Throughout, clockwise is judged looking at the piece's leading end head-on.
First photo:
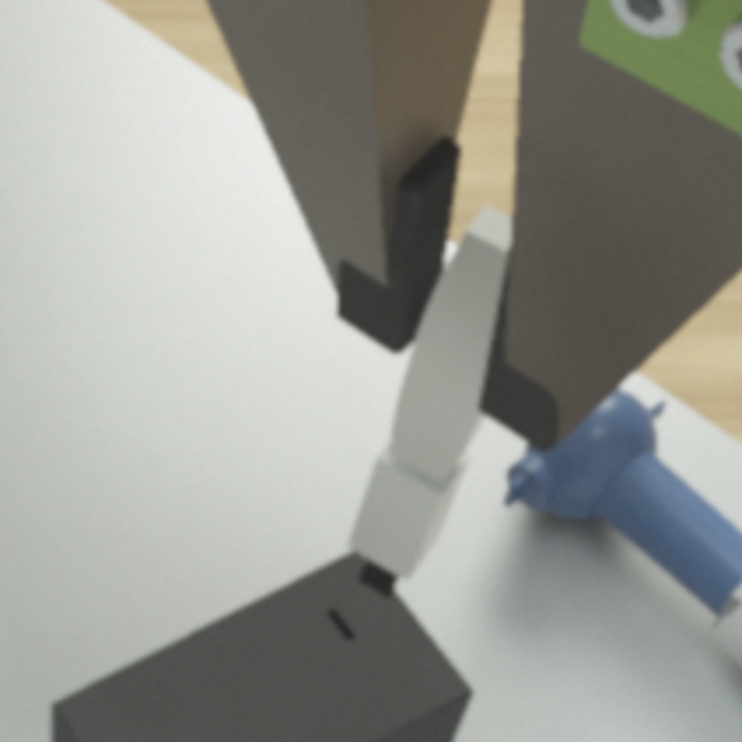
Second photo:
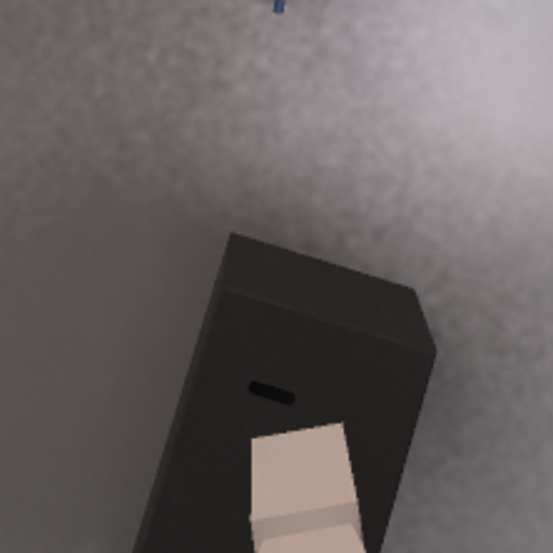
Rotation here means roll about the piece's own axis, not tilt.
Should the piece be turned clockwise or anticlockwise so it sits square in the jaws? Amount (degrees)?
Anticlockwise, 9 degrees
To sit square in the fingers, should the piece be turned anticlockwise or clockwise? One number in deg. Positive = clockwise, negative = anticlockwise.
-9
